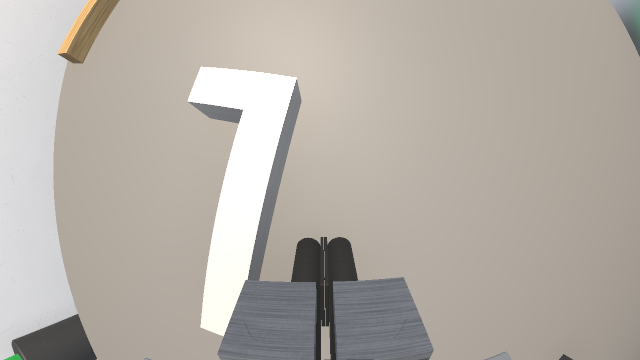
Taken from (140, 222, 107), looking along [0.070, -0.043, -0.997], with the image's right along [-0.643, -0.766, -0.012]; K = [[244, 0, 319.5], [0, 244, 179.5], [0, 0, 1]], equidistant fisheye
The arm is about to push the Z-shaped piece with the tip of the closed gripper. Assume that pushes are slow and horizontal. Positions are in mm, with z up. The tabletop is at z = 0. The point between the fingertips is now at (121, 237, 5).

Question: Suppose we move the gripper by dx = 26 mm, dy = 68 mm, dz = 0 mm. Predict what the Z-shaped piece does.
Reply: It slides, and turns clockwise by about 45° (seen from above).

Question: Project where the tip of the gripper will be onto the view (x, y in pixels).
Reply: (183, 294)

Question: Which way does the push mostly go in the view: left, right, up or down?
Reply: left

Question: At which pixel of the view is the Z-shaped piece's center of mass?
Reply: (248, 209)
